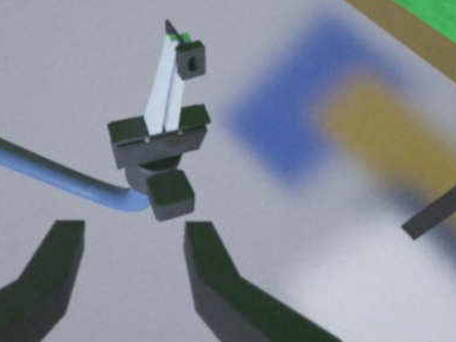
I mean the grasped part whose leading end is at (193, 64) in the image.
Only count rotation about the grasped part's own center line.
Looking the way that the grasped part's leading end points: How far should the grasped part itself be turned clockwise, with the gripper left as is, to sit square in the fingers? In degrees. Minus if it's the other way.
-7.2
